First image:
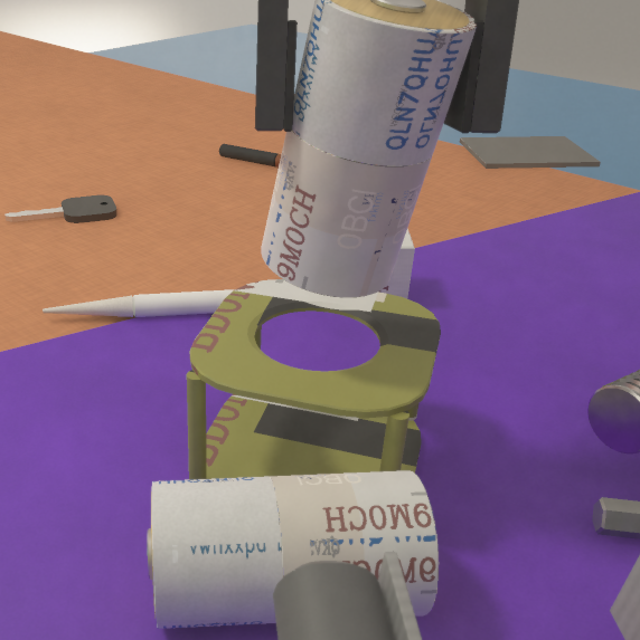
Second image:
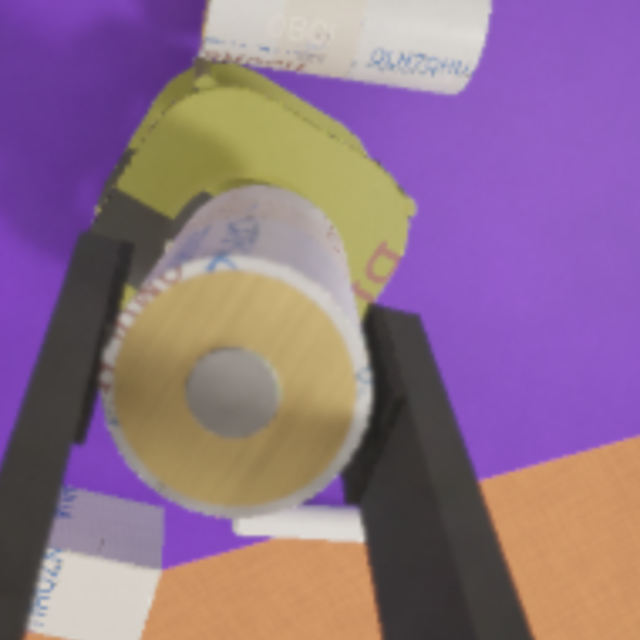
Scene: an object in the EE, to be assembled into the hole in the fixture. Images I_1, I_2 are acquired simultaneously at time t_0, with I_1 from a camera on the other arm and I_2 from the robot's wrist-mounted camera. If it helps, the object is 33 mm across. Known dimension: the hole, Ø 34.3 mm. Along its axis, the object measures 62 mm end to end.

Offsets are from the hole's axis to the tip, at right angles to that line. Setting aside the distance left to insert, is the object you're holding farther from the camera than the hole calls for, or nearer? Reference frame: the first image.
Nearer
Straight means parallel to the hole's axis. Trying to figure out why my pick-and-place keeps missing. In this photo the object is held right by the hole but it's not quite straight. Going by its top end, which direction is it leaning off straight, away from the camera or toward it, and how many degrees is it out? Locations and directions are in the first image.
Toward the camera, 4°
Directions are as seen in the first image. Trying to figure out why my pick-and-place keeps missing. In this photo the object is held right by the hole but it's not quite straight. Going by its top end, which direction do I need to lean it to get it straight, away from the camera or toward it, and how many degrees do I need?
Away from the camera, 4°
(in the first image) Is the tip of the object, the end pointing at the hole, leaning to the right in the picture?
No
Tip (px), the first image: [325, 261]
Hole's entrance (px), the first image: [317, 334]
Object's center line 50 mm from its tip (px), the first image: [381, 59]
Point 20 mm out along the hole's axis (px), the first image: [322, 267]
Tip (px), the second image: [259, 271]
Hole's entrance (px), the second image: [243, 255]
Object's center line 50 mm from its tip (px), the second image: [240, 359]
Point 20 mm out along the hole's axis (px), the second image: [249, 290]
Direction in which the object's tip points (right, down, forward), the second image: [0.06, -0.10, 0.99]
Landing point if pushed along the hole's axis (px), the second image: [251, 230]
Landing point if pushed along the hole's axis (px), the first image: [318, 345]
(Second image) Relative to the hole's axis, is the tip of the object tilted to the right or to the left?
Right
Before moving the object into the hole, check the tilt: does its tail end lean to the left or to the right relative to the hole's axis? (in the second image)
Left
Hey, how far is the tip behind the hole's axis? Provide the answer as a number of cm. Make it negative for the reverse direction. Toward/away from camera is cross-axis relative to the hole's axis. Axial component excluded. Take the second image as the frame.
-0.5
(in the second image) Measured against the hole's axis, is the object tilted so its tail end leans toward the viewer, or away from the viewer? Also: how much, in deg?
Toward, 9 deg
